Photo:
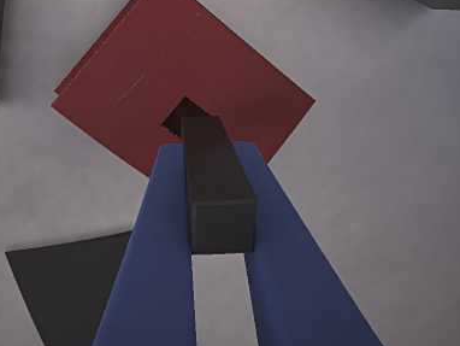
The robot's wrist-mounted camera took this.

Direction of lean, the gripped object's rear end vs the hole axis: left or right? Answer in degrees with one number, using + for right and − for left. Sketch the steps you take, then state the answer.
Tip at [199, 132]
30 mm back along its center line: [212, 182]
If it were straight, that would be at [246, 185]
The difference has a component of 33.6 px left
At about 5.92 px/mm, that's 33.6 / 5.92 = 5.7 mm
Its rear end leans asin(5.7 / 30) = 11° that way, so its tip points right
So: -11
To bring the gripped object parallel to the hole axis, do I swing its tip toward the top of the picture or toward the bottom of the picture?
up
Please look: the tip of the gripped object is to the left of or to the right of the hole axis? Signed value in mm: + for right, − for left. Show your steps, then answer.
Tip at [199, 132], hole at [187, 121]
Gap along the axis ≈ 8.5 mm
Pushed straight in, it lands at [190, 122]
Its miss has a component of 3.5 px right
Scale that way ≈ 4.07 px/mm
Offset = 3.5 / 4.07 = 0.9 mm
So: 0.9
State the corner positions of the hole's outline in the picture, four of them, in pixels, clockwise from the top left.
[185, 96], [212, 117], [189, 145], [161, 124]
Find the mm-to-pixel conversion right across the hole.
4.1
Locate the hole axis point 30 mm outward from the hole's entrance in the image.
[225, 165]
